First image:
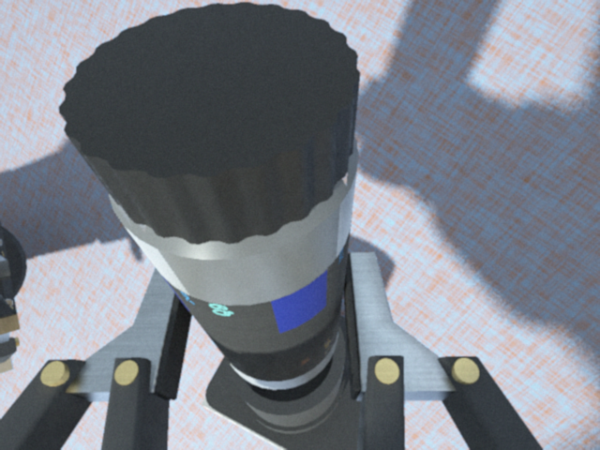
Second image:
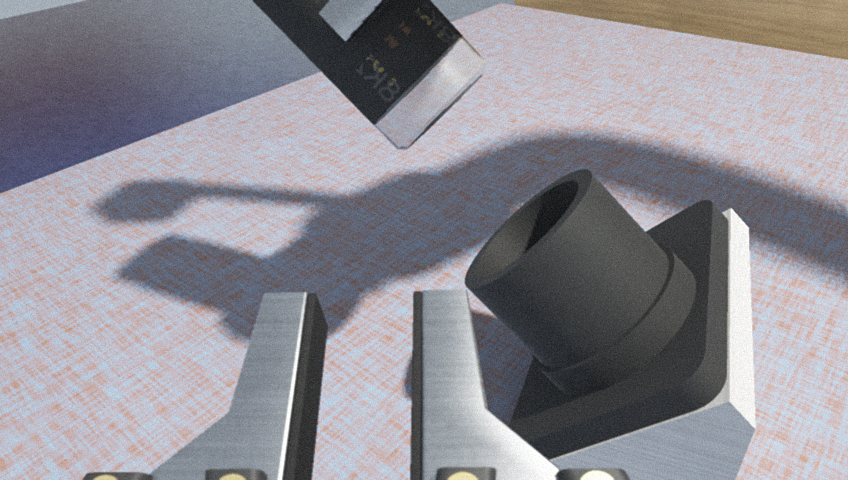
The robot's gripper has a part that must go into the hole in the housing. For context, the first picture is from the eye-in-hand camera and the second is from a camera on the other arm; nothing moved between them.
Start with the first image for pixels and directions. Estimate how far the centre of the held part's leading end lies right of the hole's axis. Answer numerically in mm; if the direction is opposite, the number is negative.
0.3

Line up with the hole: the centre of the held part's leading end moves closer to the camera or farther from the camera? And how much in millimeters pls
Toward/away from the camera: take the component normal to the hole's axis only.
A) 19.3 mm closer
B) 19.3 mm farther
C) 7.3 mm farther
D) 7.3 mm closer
C

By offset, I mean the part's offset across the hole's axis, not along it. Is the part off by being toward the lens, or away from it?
Toward the lens, 7.3 mm.
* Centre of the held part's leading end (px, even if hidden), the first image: (280, 328)
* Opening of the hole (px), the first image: (285, 348)
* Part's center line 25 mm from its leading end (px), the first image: (272, 298)
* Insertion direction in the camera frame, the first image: [0.05, 0.58, 0.81]
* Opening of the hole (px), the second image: (525, 227)
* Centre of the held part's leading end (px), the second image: (445, 110)
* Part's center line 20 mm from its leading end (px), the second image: (400, 63)
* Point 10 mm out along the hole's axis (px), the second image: (504, 206)
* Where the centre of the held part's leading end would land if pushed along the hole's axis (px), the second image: (540, 211)
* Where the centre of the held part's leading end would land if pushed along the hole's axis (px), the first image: (289, 364)
